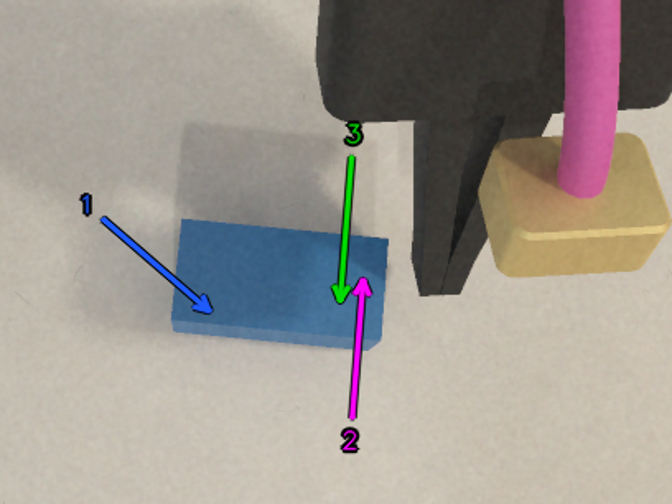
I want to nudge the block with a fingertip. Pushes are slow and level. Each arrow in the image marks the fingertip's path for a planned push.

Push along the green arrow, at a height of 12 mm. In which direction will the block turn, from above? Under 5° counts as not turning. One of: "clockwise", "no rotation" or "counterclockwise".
clockwise
